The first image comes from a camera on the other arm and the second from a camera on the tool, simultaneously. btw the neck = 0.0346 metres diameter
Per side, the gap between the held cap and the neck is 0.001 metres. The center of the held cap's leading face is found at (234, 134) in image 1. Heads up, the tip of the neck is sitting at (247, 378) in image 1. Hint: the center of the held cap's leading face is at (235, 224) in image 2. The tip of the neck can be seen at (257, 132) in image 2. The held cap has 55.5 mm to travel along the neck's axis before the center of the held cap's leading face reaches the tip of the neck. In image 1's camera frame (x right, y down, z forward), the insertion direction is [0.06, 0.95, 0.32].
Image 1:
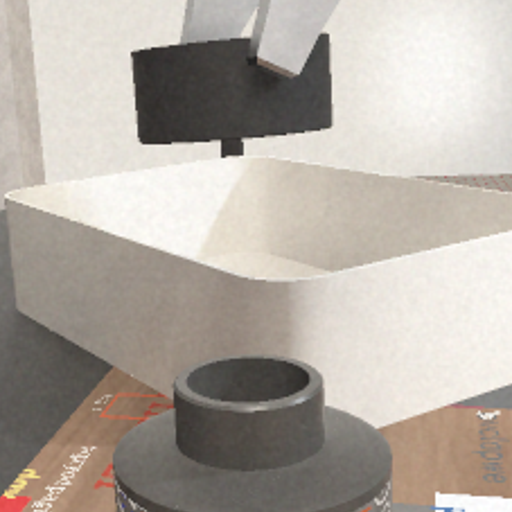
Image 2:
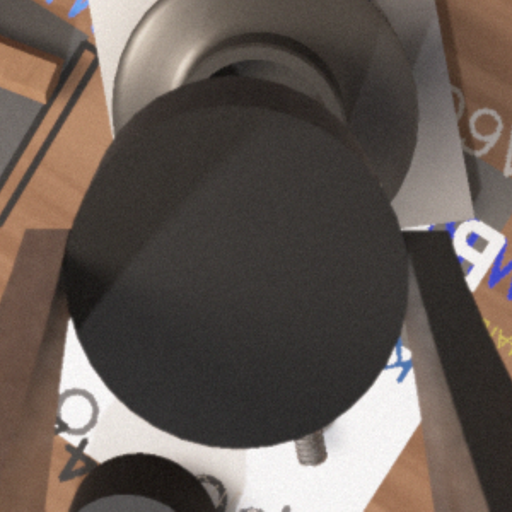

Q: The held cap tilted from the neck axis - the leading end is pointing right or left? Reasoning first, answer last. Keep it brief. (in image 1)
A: Leading end at (234, 134)
10 mm back along its center line: (231, 85)
If it were straight, that would be at (233, 86)
The difference has a component of 1.4 px left
At about 4.83 px/mm, that's 1.4 / 4.83 = 0.3 mm
Its back end leans asin(0.3 / 10) = 2° that way, so its leading end points right
Answer: right
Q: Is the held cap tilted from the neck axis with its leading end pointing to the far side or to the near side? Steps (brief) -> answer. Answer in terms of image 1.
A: If it were straight, the held cap would be seen about 83° from end-on
It's seen about 87° from end-on
Its back end leans 87 - 83 = 4° to the far side, so its leading end points to the near side
Answer: near side
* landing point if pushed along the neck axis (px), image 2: (257, 126)
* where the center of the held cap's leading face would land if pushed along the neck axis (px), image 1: (242, 379)
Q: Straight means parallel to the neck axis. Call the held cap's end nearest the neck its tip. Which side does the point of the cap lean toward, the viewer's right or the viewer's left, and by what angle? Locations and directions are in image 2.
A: The viewer's left, 5°
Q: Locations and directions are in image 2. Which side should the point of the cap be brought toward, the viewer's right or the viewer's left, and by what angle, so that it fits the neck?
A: The viewer's right, 5°
